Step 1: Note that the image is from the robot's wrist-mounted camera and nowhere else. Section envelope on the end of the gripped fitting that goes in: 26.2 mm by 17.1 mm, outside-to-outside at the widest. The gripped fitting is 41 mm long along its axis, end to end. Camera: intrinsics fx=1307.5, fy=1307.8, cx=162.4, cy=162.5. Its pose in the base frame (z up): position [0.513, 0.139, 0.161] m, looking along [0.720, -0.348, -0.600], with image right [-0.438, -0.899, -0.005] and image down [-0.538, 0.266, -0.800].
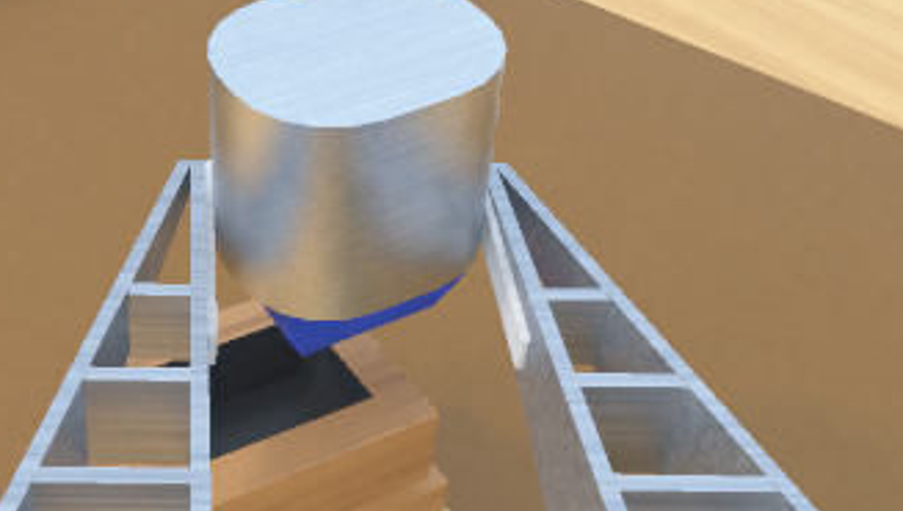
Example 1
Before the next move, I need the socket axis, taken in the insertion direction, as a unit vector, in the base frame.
[0.00, 0.00, -1.00]
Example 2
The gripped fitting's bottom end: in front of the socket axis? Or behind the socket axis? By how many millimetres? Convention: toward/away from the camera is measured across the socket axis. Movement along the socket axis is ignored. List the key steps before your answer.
Tip at (342, 300), socket at (252, 385)
Gap along the axis ≈ 9.9 mm
Pushed straight in, it lands at (337, 352)
Its miss has a component of 41.1 px away from the viewer
Scale that way ≈ 5.24 px/mm
Offset = 41.1 / 5.24 = 7.8 mm
Answer: 7.8 mm behind
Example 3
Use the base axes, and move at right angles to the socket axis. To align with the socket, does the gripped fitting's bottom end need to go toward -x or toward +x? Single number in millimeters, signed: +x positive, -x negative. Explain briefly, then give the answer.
Move to the right ≈ -11.2 mm, along [-0.56, -0.83, 0.00]
Move away from the viewer ≈ -7.8 mm, along [0.83, -0.56, 0.00]
x: -11.2 × -0.56 + -7.8 × 0.83 = -0.2 mm
Answer: -0.2
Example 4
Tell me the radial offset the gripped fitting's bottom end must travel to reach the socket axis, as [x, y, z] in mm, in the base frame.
[-0.3, 13.7, 0.0]
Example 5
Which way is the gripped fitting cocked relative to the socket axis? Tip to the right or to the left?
Right
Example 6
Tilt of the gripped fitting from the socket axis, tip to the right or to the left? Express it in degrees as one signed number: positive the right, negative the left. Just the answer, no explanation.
2
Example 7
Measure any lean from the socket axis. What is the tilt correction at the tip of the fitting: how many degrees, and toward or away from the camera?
2° toward the camera
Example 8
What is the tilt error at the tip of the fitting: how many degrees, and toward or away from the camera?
2° away from the camera
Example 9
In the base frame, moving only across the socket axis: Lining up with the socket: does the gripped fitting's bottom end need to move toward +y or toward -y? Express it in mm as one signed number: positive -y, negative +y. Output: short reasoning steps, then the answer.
Move to the right ≈ -11.2 mm, along [-0.56, -0.83, 0.00]
Move away from the viewer ≈ -7.8 mm, along [0.83, -0.56, 0.00]
y: -11.2 × -0.83 + -7.8 × -0.56 = 13.7 mm
Answer: -13.7
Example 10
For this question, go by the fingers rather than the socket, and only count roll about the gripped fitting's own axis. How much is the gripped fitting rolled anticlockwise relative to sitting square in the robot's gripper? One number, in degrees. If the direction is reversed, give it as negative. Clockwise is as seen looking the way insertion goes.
26
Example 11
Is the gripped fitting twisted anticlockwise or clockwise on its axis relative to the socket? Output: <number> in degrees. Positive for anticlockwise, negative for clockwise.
-2
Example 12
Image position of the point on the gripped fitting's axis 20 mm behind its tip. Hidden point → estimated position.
(348, 185)
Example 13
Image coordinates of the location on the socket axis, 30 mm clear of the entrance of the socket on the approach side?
(261, 214)
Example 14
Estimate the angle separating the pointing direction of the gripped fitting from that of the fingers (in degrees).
89
